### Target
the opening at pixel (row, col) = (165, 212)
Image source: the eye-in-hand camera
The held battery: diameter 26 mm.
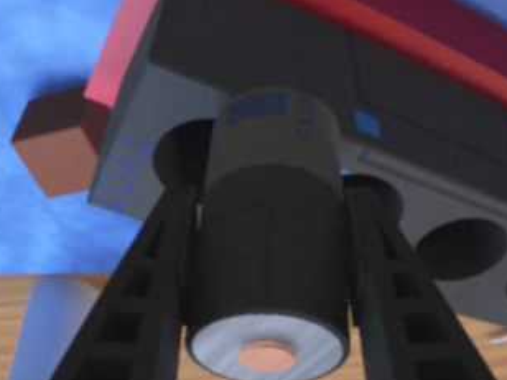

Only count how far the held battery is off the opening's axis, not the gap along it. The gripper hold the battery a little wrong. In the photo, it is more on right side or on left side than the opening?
Right side

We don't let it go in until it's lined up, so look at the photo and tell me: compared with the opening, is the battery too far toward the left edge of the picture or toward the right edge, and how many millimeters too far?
Toward the right edge, 13.3 mm

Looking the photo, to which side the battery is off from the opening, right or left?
Right

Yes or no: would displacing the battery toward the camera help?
No

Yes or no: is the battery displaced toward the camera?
Yes

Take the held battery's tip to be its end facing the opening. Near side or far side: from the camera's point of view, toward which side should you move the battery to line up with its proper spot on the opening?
Far side

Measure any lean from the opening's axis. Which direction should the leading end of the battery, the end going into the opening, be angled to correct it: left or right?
left

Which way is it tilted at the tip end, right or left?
right

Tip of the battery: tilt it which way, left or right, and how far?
2° to the left

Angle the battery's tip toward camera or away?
away

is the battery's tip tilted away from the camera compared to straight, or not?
no
